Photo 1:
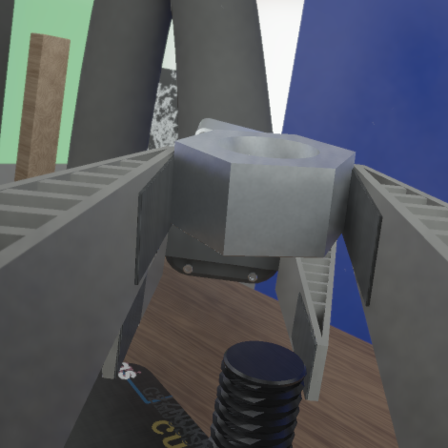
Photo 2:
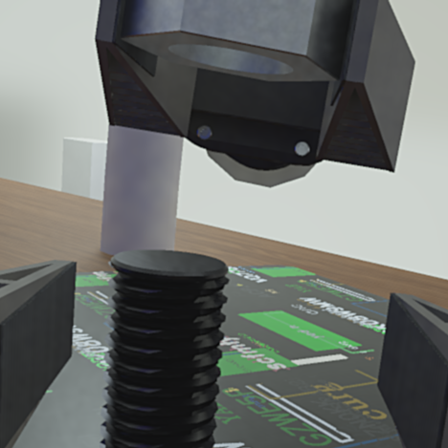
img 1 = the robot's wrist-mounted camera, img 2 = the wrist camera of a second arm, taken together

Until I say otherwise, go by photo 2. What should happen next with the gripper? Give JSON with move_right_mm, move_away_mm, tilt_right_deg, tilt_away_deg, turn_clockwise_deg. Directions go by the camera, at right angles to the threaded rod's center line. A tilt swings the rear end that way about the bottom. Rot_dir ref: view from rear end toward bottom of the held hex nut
{"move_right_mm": -8.8, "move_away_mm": -8.6, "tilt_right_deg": -5, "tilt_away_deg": -5, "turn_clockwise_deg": 0}
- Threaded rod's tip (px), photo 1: (265, 359)
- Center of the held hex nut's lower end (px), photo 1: (260, 226)
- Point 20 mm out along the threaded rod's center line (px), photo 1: (277, 290)
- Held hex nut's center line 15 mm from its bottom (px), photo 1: (266, 168)
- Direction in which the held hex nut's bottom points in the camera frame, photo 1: [-0.10, 0.97, 0.22]
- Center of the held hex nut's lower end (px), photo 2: (231, 60)
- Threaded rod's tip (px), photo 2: (170, 260)
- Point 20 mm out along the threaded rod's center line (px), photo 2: (177, 157)
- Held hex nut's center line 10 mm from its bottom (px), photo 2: (239, 8)
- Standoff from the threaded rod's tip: 39.3 mm
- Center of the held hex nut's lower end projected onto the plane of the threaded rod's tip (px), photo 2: (214, 255)
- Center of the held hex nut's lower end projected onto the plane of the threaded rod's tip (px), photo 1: (235, 373)
